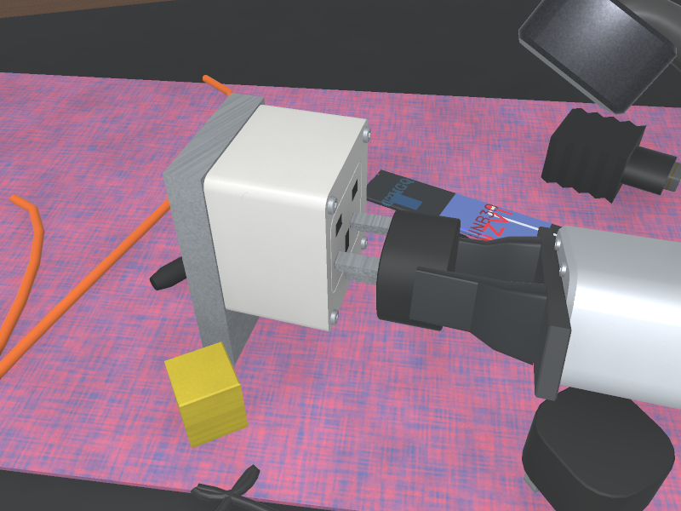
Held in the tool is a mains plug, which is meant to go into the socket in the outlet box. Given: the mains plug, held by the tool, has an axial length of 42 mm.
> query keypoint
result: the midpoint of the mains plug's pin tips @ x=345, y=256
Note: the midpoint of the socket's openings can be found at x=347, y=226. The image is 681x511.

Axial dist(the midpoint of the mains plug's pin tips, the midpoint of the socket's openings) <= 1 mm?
Yes
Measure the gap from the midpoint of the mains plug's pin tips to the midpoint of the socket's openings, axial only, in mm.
0.4
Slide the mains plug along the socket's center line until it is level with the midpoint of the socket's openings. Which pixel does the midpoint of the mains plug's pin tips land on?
x=344, y=256
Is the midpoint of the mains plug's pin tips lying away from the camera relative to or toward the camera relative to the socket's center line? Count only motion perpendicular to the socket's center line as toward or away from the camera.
Away
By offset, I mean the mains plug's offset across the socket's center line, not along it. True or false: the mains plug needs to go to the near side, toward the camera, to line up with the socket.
True
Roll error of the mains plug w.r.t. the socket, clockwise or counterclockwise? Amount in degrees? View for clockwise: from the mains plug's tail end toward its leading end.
6° counterclockwise
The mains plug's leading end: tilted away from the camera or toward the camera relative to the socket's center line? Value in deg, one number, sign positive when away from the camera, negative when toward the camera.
1
